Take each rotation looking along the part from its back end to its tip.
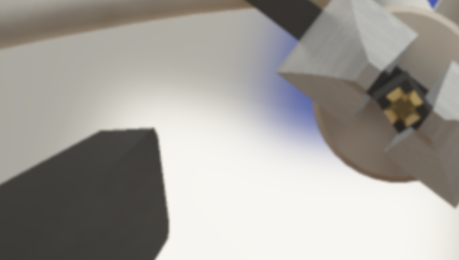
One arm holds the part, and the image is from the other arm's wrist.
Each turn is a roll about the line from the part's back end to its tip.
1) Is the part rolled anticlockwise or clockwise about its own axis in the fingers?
Anticlockwise

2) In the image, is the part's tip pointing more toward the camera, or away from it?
Toward
